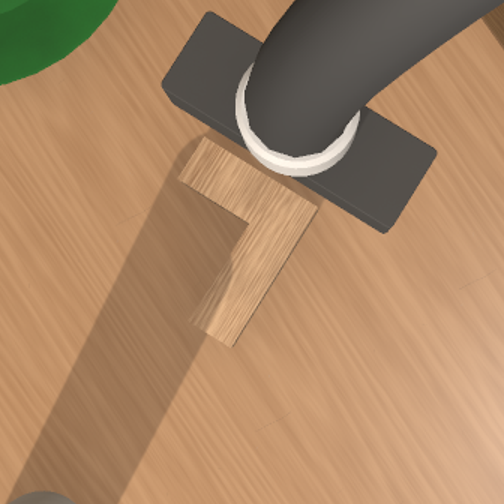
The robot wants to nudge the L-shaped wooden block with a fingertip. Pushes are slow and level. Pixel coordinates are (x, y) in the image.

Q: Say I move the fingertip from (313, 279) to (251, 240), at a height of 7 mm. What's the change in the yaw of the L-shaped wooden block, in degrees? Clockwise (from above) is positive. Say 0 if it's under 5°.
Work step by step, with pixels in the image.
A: In the image, it goes mostly left.
The center of mass is at (245, 236).
The push's line passes through the center of mass.
Pushing left, through the center of mass, slides it with almost no turn.
Answer: 0
